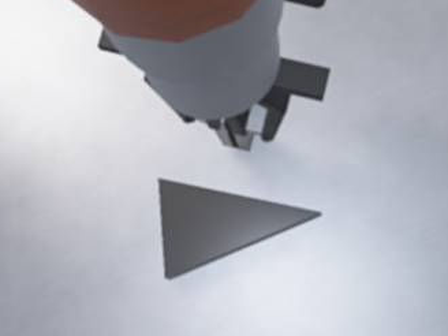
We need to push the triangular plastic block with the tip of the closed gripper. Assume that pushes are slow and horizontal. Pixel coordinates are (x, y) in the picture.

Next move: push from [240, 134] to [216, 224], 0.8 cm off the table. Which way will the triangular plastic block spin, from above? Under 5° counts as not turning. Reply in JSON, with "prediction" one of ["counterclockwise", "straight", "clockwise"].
{"prediction": "straight"}
